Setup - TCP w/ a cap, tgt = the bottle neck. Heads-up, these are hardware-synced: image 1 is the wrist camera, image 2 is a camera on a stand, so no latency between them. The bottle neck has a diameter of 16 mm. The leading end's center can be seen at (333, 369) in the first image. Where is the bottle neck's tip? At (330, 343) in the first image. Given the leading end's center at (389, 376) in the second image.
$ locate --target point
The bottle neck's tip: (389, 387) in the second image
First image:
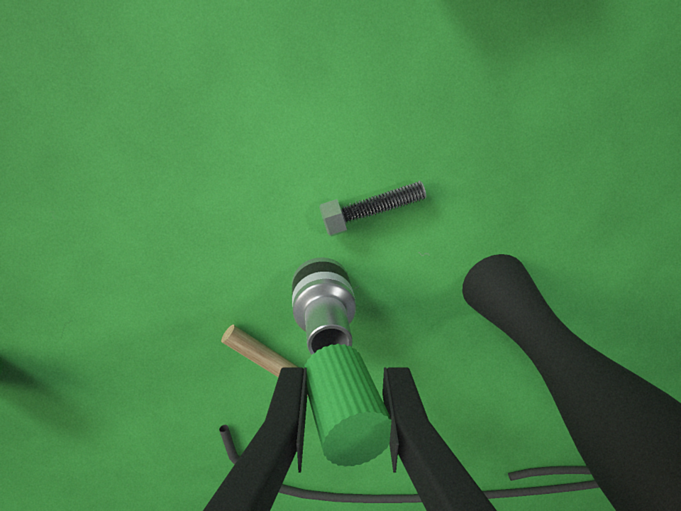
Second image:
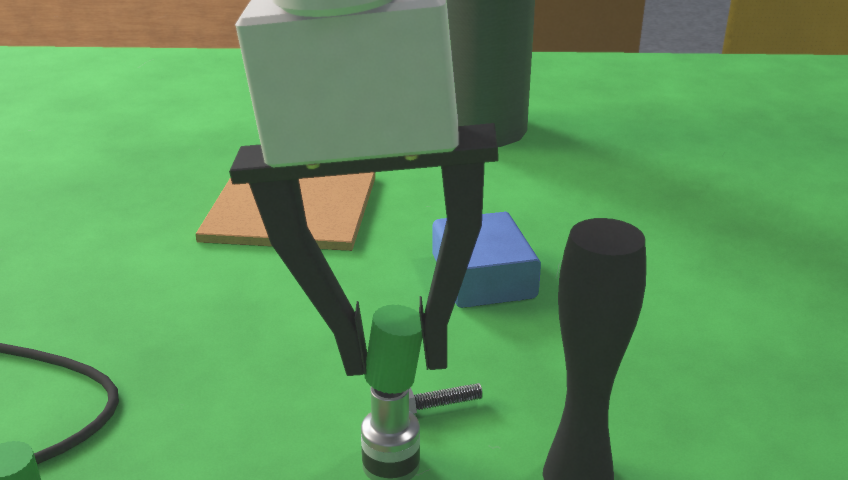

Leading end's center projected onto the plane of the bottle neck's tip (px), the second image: (389, 393)
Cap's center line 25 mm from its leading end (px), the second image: (397, 327)
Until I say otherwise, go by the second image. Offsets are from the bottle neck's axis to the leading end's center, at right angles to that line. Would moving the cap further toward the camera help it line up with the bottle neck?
No
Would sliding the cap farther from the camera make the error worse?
No
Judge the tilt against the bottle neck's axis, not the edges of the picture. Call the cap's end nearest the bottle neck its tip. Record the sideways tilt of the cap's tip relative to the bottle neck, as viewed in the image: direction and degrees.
Left, 8°
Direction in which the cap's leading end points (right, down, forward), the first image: [-0.25, -0.43, 0.86]
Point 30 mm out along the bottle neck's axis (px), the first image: (340, 411)
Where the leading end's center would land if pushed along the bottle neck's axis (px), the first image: (330, 352)
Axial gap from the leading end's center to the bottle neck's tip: 8.7 mm
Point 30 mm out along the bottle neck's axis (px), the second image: (388, 329)
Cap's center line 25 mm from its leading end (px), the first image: (355, 429)
